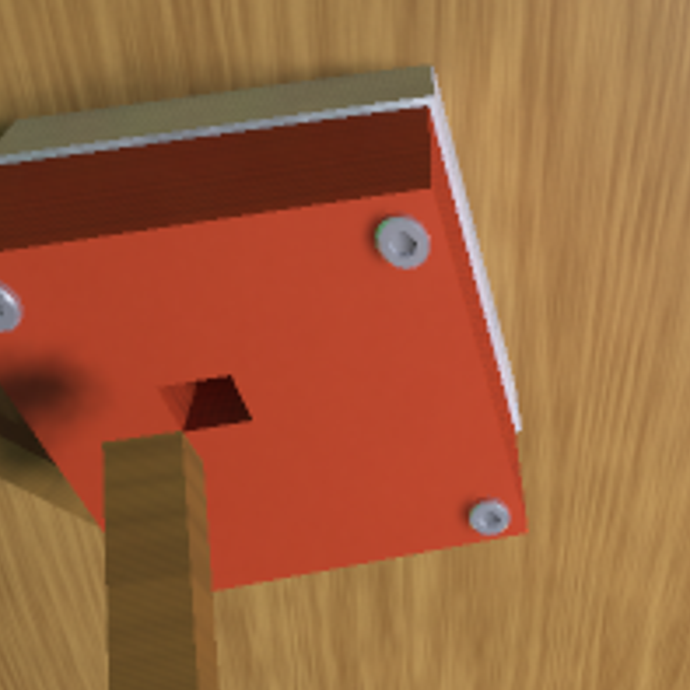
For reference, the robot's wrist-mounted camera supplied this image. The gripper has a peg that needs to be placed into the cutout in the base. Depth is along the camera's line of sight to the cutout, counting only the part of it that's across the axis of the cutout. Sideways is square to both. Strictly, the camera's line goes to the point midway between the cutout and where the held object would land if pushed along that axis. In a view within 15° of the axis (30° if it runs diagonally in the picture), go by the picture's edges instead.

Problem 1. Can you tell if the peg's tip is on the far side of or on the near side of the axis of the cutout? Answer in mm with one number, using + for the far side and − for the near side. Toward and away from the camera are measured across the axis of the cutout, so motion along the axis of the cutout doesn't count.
-5
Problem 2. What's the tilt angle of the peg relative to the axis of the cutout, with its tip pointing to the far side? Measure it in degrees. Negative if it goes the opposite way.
-15
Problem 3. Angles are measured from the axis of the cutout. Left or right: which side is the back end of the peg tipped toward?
Right
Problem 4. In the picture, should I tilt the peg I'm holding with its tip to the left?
No
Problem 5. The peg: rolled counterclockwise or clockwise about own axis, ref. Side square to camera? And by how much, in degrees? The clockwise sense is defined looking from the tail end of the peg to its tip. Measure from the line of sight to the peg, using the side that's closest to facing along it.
Counterclockwise, 23°
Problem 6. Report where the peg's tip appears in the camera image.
(154, 452)
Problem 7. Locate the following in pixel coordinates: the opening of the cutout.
(206, 404)
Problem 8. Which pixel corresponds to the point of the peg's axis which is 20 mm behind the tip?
(161, 590)
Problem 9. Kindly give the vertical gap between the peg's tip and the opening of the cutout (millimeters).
23 mm
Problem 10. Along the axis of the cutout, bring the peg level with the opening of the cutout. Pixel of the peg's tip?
(183, 362)
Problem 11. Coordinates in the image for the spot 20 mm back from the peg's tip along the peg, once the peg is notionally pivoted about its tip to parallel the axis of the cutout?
(121, 551)
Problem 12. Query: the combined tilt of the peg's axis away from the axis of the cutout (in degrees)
20°
